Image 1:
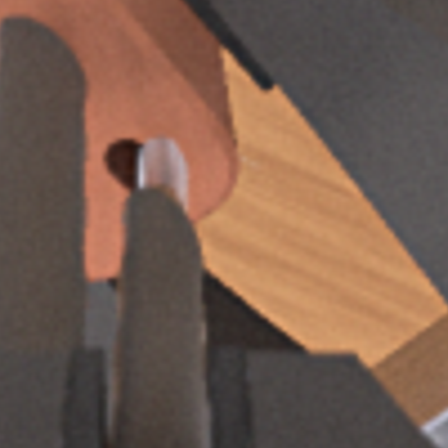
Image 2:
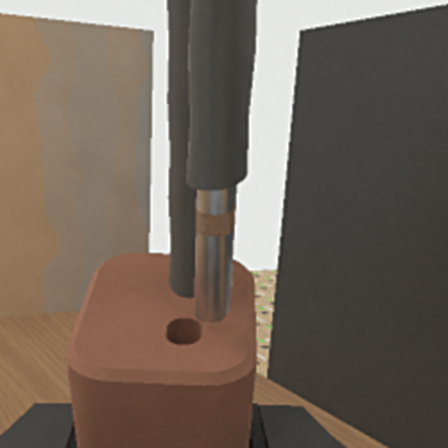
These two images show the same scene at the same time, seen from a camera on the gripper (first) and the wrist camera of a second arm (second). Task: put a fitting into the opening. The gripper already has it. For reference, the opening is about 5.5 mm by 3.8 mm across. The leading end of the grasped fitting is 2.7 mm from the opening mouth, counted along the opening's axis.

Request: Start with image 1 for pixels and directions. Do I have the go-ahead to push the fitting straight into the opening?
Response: No. Swing the fitting's rear end 2 degrees to the right and 4 degrees away from the viewer, pivoting on its tip. Twist it 14 degrees anticlockwise, as seen from its rear end. Move the fitting 3 mm to the left and 1 mm away from the viewer. Then guide it straight in.
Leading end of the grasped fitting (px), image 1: [164, 163]
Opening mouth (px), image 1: [132, 165]
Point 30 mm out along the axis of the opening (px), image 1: [142, 371]
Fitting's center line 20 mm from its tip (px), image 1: [162, 279]
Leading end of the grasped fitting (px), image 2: [212, 312]
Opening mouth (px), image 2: [183, 331]
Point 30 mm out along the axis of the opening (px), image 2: [186, 9]
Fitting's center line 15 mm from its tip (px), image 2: [218, 164]
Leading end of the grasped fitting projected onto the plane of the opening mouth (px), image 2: [211, 333]
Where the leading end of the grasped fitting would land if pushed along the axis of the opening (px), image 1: [162, 148]
